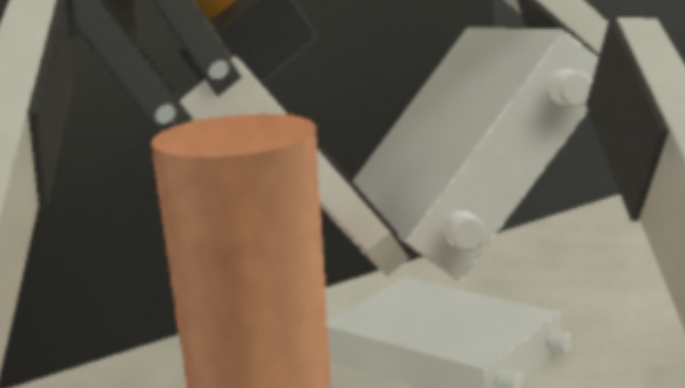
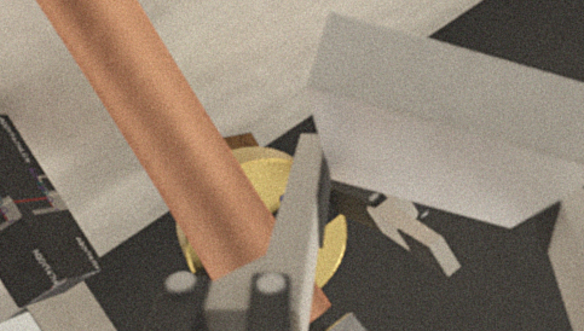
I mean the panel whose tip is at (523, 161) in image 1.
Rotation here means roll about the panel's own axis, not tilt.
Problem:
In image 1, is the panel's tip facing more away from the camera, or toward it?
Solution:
Toward
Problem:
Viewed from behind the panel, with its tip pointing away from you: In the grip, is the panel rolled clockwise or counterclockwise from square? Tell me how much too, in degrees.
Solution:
14 deg clockwise
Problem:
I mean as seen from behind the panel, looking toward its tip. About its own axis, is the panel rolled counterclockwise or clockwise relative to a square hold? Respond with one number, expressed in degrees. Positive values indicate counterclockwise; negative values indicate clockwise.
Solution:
-14
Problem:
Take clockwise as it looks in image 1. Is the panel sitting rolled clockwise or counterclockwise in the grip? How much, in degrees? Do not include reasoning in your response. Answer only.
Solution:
14 deg counterclockwise
